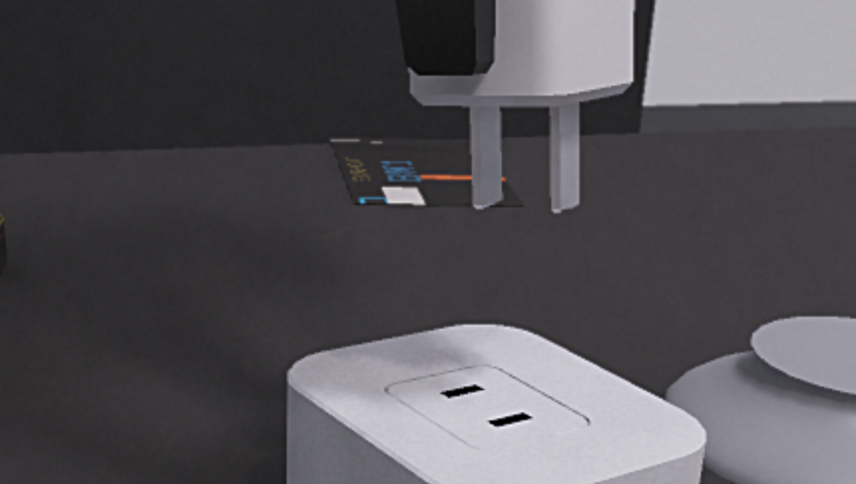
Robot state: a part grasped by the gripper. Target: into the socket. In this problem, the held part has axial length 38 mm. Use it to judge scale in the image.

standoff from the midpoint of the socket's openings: 33.5 mm
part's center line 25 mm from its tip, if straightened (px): [541, 28]
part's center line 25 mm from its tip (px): [522, 25]
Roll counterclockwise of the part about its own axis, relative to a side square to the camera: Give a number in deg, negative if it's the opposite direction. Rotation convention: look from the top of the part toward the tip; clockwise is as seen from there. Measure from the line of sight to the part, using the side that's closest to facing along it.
-27.4
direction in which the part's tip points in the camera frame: [0.03, 0.94, 0.35]
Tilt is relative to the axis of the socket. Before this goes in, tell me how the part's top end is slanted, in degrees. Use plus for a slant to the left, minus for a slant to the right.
+6.0°
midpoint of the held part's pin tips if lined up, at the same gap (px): [502, 198]
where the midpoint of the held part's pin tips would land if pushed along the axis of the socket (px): [507, 417]
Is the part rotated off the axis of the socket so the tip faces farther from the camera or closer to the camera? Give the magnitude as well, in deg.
closer, 6.5°
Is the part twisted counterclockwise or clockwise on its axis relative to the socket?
counterclockwise
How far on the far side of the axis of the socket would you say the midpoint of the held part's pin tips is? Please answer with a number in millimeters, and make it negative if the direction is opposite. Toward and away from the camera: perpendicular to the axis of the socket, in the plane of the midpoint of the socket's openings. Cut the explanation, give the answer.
-4.1
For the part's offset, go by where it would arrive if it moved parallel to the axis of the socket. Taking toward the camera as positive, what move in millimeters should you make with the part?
-4.1 mm
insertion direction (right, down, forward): [-0.07, 0.89, 0.46]
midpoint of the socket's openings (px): [485, 405]
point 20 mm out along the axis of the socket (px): [495, 285]
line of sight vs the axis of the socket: 66.5°
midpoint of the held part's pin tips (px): [526, 207]
